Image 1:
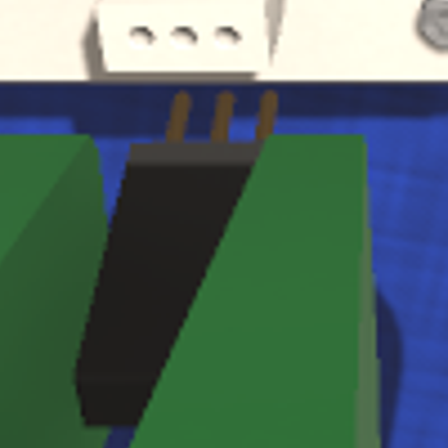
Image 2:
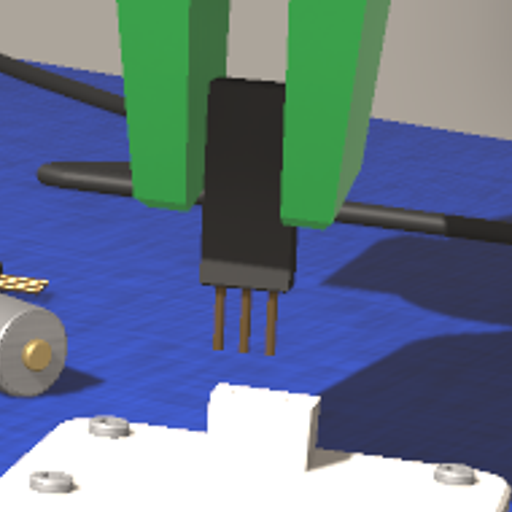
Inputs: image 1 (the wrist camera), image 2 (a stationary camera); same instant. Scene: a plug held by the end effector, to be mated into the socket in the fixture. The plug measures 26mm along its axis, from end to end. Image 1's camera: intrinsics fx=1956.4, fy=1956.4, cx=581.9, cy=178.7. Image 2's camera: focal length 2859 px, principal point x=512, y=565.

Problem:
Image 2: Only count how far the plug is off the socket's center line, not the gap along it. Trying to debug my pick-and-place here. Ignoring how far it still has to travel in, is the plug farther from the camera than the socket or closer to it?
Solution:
Farther
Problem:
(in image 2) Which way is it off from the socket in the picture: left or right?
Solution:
Left
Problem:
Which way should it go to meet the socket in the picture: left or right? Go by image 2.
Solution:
Right
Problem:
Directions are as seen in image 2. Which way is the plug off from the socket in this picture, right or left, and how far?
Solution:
Left, 2.4 mm
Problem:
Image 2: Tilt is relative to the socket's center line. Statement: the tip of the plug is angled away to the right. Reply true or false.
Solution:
true
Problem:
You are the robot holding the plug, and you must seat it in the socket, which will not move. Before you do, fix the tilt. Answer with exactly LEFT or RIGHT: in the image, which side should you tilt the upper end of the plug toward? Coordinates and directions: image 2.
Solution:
RIGHT
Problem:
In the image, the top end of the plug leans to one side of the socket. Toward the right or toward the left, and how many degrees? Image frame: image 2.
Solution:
Toward the left, 2°
